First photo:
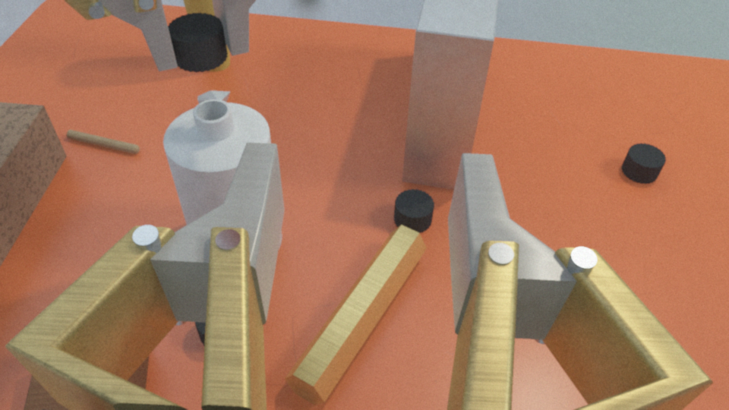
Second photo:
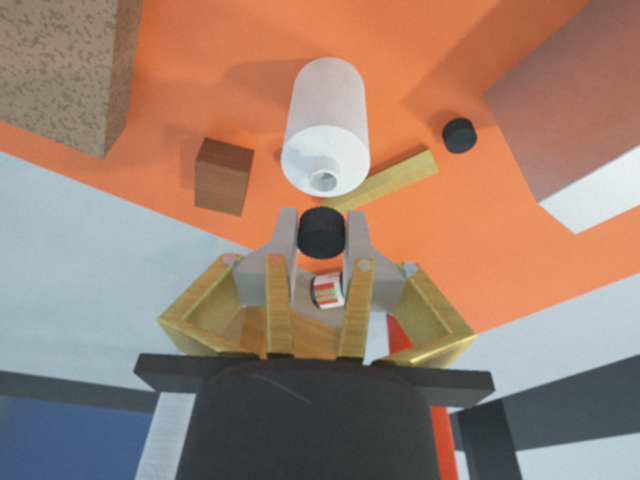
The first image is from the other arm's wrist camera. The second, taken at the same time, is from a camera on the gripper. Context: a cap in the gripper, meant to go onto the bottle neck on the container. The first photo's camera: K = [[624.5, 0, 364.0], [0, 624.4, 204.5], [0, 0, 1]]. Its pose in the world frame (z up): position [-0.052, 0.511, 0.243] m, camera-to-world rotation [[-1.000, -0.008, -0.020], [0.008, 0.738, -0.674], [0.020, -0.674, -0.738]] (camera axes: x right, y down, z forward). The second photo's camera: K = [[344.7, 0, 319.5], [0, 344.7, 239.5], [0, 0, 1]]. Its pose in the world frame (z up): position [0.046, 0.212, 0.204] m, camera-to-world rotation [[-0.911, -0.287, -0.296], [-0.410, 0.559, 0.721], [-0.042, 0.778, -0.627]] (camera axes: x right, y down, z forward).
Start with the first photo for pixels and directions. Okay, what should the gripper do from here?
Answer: It's lined up and straight, so guide it straight on.
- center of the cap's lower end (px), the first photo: (200, 56)
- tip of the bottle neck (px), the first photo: (211, 110)
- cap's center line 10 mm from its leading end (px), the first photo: (196, 33)
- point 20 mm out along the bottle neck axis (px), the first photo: (203, 69)
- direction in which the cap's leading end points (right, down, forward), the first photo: [-0.02, 0.68, 0.74]
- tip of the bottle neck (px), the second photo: (324, 182)
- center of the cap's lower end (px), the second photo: (322, 222)
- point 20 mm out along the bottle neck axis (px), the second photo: (322, 213)
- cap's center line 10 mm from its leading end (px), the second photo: (321, 240)
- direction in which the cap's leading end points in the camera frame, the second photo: [0.04, -0.78, 0.63]
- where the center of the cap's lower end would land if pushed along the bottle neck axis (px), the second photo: (324, 182)
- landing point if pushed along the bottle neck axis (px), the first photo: (211, 110)
